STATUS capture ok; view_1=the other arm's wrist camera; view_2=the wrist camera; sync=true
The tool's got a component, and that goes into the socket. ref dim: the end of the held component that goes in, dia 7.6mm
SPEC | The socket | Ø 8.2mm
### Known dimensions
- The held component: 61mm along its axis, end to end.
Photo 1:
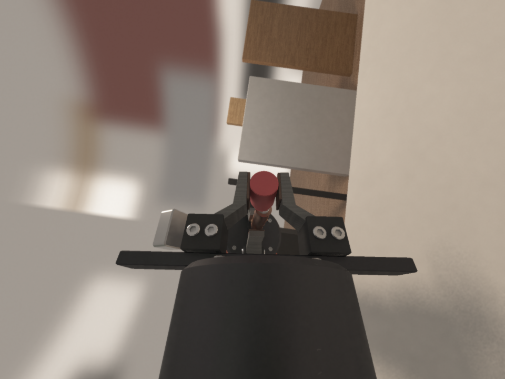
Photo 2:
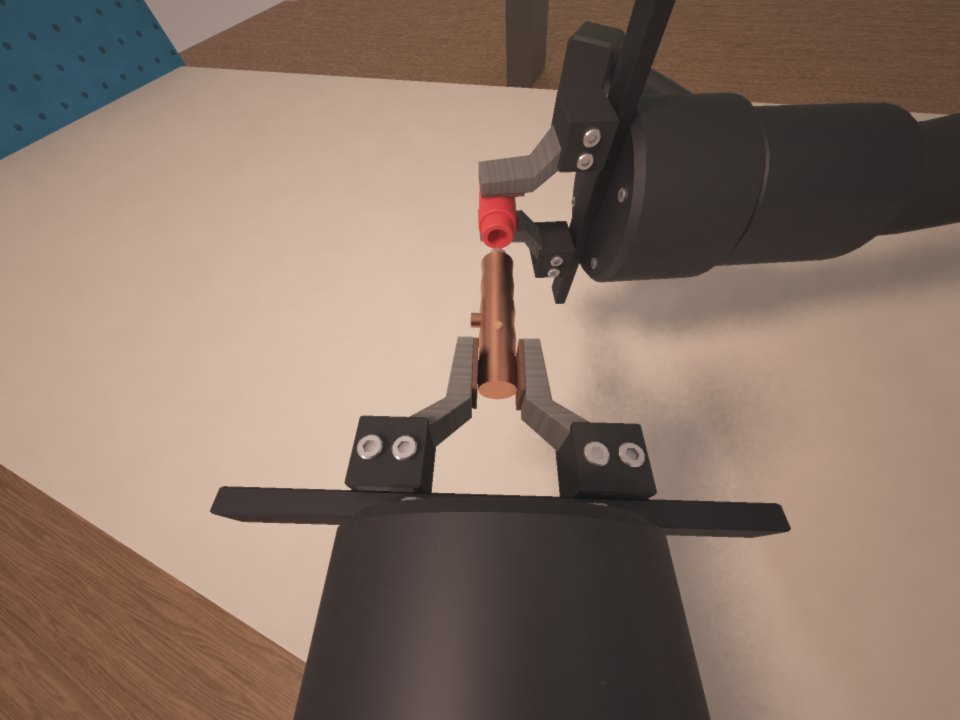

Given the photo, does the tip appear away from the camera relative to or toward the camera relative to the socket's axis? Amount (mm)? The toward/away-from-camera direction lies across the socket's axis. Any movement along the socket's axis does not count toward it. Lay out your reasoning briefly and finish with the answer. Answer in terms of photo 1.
Photo 1: tip at [264, 206], socket at [261, 202]
Photo 2: tip at [497, 255], socket at [497, 237]
Let g be the gap along the axis, d the offset away from photo 1's camera, and s the offset to the right in photo 1
s ≈ 2.4 mm
In photo 1 it looks 2.4 mm out along the axis: 0.37 g - 0.93 d + 0.02 s = 2.4
In photo 2 it looks 6.6 mm out along the axis: 0.67 g + 0.05 d + 0.74 s = 6.6
Solving: g = 7.2 mm, d = 0.3 mm
Final answer: Away, 0.3 mm
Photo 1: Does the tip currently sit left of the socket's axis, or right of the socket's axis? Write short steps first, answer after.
Tip at [264, 206], socket at [261, 202]
Gap along the axis ≈ 7.2 mm
Pushed straight in, it lands at [265, 202]
Its miss has a component of 3.5 px right
Scale that way ≈ 1.46 px/mm
Offset = 3.5 / 1.46 = 2.4 mm
Final answer: Right
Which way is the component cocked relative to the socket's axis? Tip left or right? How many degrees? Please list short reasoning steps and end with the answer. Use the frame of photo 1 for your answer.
Tip at [264, 206]
50 mm back along its center line: [257, 223]
If it were straight, that would be at [261, 224]
The difference has a component of 4.2 px left
At about 1.03 px/mm, that's 4.2 / 1.03 = 4.1 mm
Its back end leans asin(4.1 / 50) = 5° that way, so its tip points right
Final answer: Right, 5°
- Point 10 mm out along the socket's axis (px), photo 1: [261, 207]
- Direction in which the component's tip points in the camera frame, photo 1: [0.08, -0.42, -0.90]
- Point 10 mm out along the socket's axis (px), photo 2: [497, 255]
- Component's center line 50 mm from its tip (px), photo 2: [497, 361]
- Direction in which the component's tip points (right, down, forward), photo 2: [0.03, -0.84, 0.55]
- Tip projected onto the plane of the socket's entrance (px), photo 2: [497, 242]
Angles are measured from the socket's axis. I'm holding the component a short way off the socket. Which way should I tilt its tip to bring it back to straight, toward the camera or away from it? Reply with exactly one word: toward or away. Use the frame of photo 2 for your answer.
toward
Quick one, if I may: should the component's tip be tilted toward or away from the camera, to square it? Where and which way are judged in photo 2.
Toward
